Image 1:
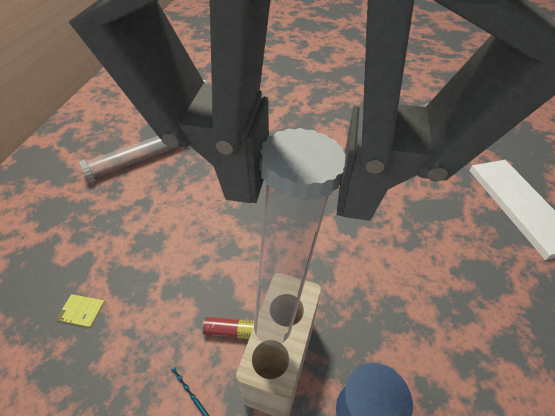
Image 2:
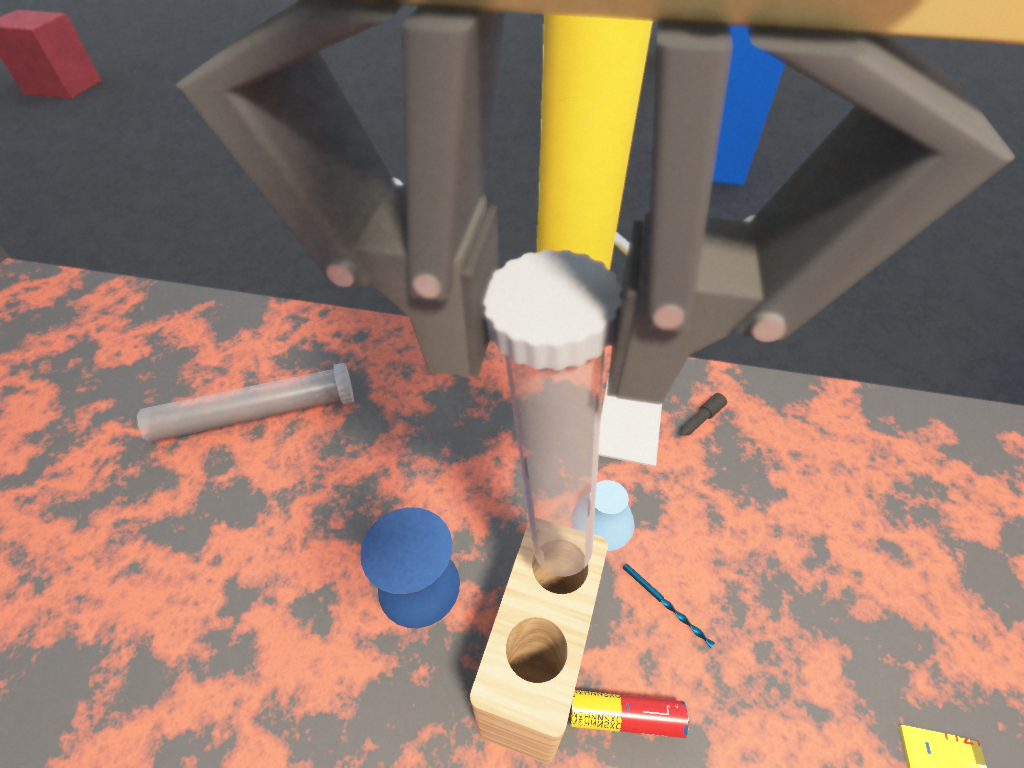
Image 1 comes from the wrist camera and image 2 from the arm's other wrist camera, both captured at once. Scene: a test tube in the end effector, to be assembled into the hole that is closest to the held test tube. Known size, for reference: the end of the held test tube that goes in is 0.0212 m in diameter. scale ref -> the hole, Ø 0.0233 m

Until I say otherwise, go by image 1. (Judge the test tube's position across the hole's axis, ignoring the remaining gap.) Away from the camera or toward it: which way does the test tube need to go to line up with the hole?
toward
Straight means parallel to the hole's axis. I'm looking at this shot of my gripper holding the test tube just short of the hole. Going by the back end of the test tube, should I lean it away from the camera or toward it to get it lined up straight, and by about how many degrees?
Toward the camera, 2°
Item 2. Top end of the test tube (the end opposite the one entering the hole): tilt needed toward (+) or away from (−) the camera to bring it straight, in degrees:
2°
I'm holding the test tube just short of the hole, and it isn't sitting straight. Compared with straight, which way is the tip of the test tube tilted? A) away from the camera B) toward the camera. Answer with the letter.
B
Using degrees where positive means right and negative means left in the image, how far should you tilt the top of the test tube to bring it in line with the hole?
-5°
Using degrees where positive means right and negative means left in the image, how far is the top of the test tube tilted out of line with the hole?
5°
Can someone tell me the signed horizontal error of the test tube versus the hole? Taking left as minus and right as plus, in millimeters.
+1.9 mm
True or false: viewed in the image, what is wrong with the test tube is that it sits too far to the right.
True
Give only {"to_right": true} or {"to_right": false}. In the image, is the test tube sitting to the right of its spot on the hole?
{"to_right": true}
